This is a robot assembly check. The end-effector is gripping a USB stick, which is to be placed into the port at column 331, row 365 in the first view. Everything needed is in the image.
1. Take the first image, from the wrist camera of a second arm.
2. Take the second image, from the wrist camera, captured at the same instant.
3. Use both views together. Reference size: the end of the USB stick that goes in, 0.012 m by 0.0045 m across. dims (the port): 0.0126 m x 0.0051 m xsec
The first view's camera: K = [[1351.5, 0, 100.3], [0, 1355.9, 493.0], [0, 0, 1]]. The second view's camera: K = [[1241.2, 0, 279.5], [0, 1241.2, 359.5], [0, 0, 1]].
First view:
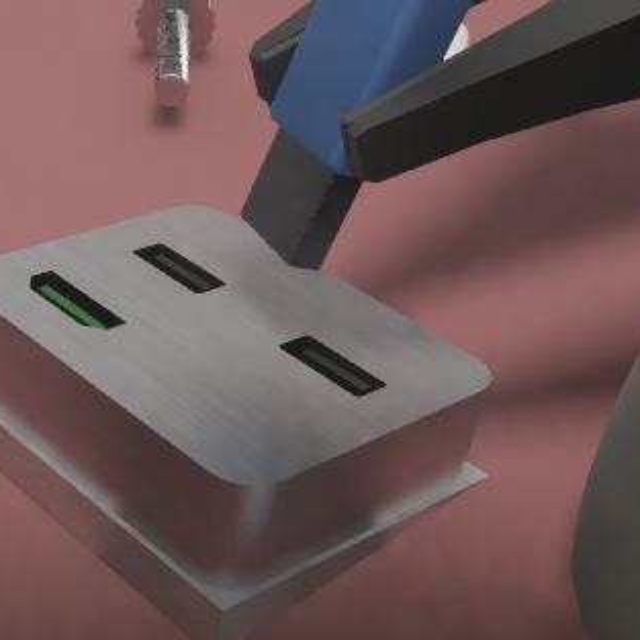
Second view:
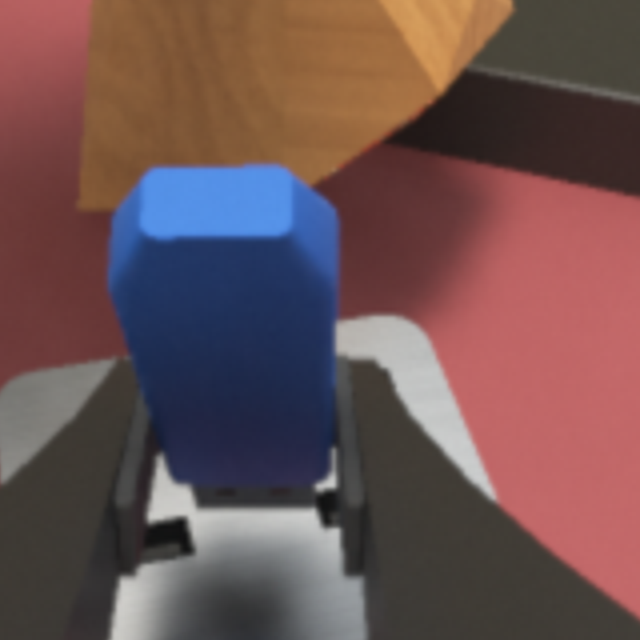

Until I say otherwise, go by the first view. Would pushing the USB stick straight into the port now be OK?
No. Tilt the USB stick's rear end 14° left and 7° to the near side, pivoting on its leading end. Twist it 14° counterclockwise, as seen from its rear end. Shift the USB stick 8.8 mm right and 9.3 mm to the near side. Then guide it straight in.
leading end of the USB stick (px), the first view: (278, 243)
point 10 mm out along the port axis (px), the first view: (349, 286)
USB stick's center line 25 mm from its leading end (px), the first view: (377, 34)
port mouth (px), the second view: (133, 545)
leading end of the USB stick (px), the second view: (255, 489)
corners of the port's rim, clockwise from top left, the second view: (69, 536), (187, 514), (197, 554), (76, 578)
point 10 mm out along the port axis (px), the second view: (127, 491)
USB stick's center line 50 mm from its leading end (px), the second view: (221, 231)
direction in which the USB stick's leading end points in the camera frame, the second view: [0.03, 0.42, 0.91]
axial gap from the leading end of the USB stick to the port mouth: 9.0 mm
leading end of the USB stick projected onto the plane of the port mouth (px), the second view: (254, 537)
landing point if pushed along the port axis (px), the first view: (265, 311)
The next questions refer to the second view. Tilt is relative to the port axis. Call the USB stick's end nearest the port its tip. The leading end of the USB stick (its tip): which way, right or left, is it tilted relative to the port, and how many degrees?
Right, 4°
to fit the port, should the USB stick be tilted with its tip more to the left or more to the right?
left
